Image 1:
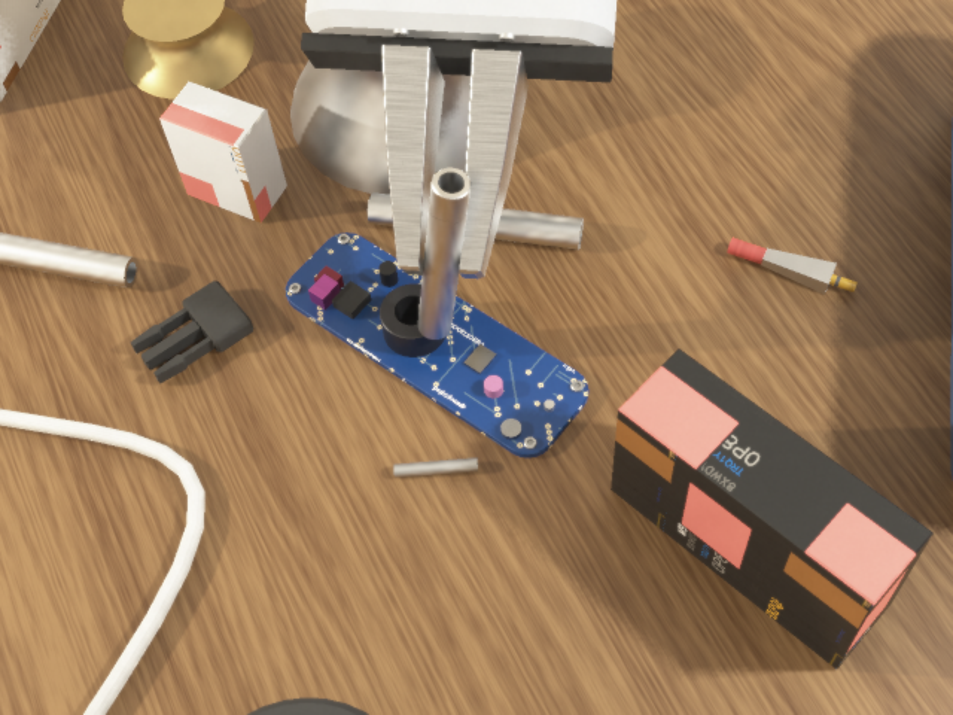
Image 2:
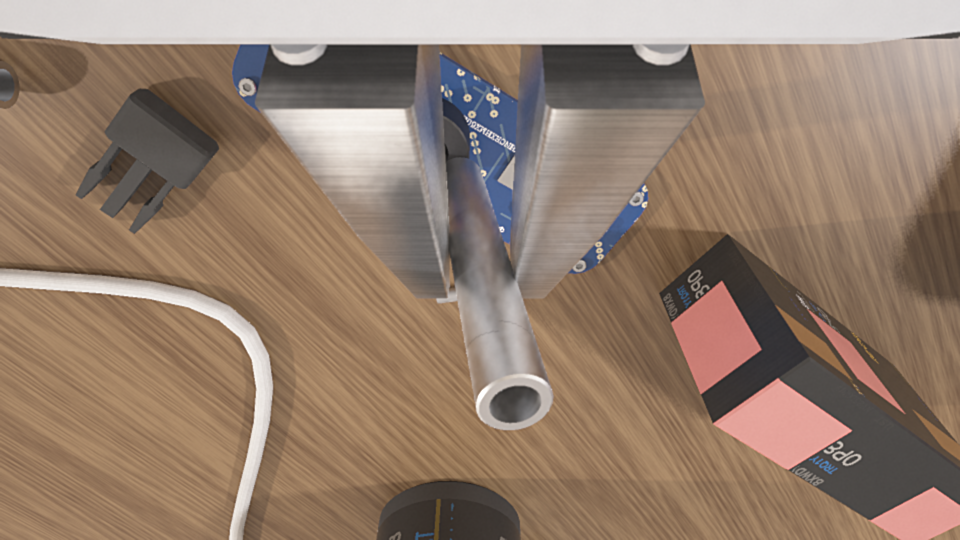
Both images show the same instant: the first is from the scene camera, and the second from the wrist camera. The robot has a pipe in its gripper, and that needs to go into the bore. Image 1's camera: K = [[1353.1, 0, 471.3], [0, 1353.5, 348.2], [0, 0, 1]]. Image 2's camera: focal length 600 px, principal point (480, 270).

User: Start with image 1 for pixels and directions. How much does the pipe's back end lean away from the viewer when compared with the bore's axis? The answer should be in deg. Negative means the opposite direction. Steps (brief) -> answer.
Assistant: Tip at (434, 325)
50 mm back along its center line: (444, 242)
If it were straight, that would be at (423, 241)
The difference has a component of 3.2 px toward the viewer
At about 2.54 px/mm, that's 3.2 / 2.54 = 1.3 mm
Its back end leans asin(1.3 / 50) = 1° that way, so its tip points away from the viewer
=> -1
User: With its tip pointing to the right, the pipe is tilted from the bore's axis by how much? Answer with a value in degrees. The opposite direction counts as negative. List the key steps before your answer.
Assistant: Tip at (434, 325)
50 mm back along its center line: (444, 242)
If it were straight, that would be at (423, 241)
The difference has a component of 20.5 px to the right
At about 3.12 px/mm, that's 20.5 / 3.12 = 6.6 mm
Its back end leans asin(6.6 / 50) = 8° that way, so its tip points to the left
=> -8
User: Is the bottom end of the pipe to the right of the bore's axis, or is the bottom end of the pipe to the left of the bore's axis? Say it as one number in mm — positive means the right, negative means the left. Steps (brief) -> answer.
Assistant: Tip at (434, 325), bore at (412, 310)
Gap along the axis ≈ 0.9 mm
Pushed straight in, it lands at (434, 326)
Its miss has a component of 20.3 px to the right
Scale that way ≈ 2.83 px/mm
Offset = 20.3 / 2.83 = 7.2 mm
=> 7.2
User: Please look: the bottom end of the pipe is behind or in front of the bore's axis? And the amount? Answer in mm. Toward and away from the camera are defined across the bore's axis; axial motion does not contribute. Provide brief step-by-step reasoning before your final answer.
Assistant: Image 1: tip at (434, 325), bore at (412, 310)
Image 2: tip at (459, 178), bore at (424, 155)
Let g be the gap along the axis, d the offset away from image 1's camera, and s the offset to the right in image 1
s ≈ 7.2 mm
In image 1 it looks -6.4 mm out along the axis: 0.55 g + 0.84 d - 0.01 s = -6.4
In image 2 it looks 4.0 mm out along the axis: 0.41 g - 0.81 d - 0.42 s = 4.0
Solving: g = 1.0 mm, d = -8.2 mm
=> In front, 8.2 mm
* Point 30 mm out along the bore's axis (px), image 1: (404, 261)
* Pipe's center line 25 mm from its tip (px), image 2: (470, 224)
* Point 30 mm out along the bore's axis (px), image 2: (414, 211)
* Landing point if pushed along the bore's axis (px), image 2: (459, 176)
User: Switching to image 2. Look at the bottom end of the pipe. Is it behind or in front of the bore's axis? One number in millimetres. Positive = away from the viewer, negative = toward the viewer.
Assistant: 4.7
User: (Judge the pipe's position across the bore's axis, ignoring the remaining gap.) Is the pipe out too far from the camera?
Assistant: Yes
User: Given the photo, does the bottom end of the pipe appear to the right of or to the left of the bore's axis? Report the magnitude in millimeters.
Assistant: Right, 9.8 mm
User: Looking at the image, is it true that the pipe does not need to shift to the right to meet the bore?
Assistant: Yes
